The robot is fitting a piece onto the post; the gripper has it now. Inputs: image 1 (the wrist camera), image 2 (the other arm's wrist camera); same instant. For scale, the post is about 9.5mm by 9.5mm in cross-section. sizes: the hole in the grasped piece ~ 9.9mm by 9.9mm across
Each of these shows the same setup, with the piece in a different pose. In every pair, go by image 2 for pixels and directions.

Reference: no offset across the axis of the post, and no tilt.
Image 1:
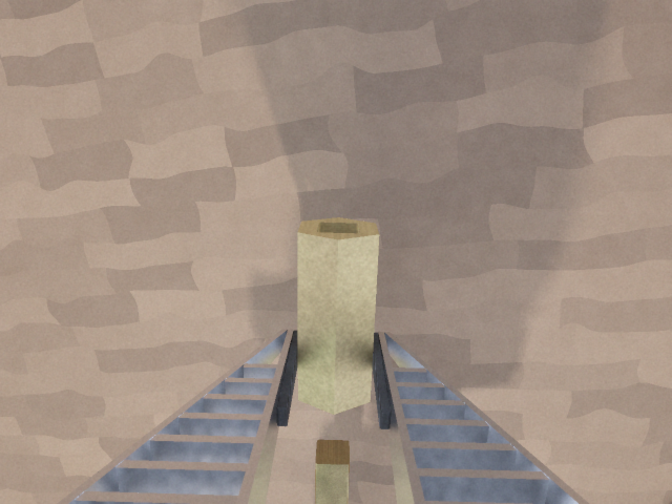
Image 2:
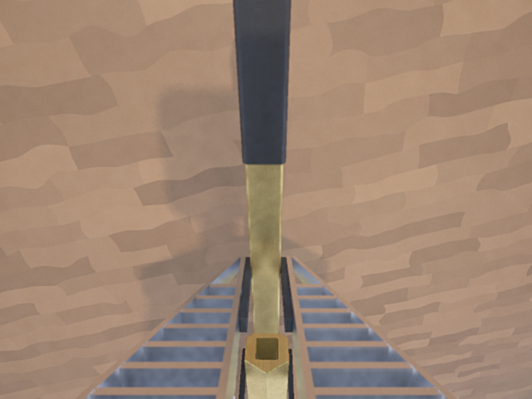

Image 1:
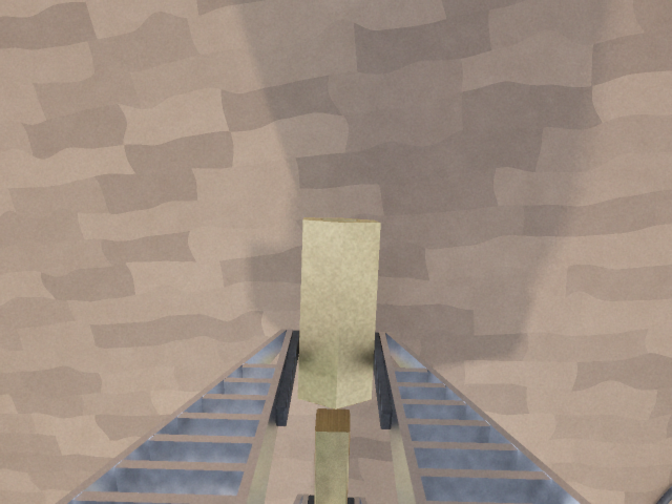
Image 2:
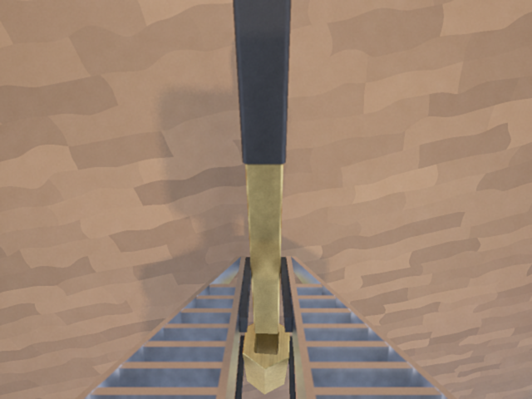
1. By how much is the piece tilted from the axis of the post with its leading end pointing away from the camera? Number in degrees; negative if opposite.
-10.8
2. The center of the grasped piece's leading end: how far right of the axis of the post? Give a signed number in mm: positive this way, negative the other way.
0
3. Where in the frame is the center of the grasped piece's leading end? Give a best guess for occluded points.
(266, 341)
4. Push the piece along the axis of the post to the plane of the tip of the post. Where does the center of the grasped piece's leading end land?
(266, 326)
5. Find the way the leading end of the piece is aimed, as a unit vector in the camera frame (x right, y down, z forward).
[0.00, -0.64, -0.77]

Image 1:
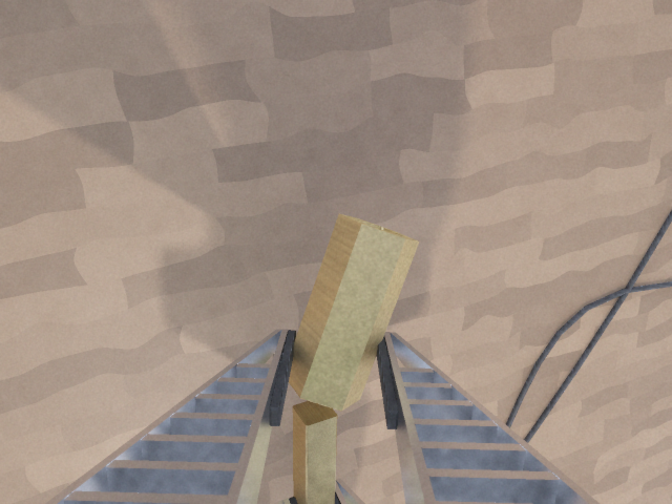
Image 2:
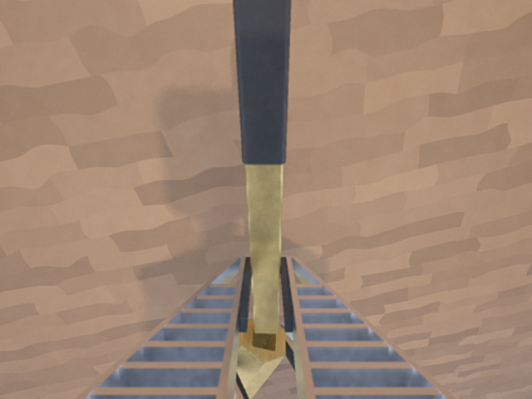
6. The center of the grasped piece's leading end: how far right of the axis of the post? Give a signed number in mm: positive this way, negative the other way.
-1
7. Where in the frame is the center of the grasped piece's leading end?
(264, 337)
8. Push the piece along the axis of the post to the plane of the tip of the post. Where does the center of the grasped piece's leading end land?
(264, 326)
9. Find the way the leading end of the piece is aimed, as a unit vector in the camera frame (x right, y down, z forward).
[0.34, -0.73, -0.59]

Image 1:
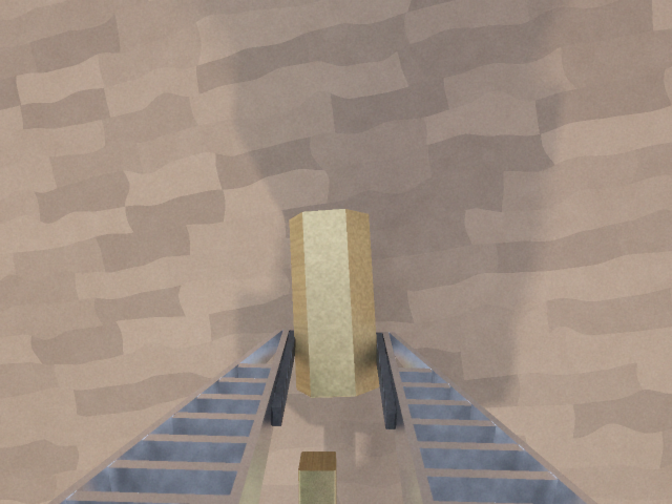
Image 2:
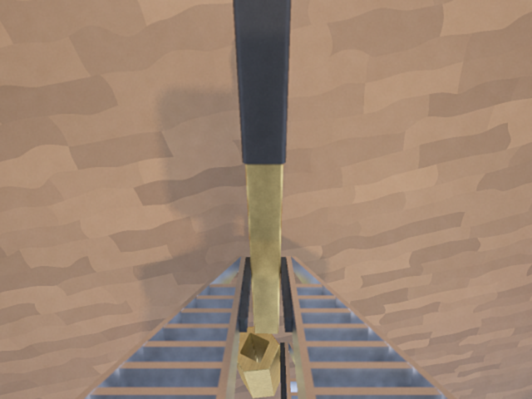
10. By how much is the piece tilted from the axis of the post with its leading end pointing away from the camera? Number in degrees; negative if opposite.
-9.0
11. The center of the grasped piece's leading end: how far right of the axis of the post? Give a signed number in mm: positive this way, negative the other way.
-5
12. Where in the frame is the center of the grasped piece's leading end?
(254, 347)
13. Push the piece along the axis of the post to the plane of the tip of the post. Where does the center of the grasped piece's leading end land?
(253, 322)
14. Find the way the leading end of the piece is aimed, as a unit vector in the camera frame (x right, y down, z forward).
[-0.06, -0.66, -0.75]
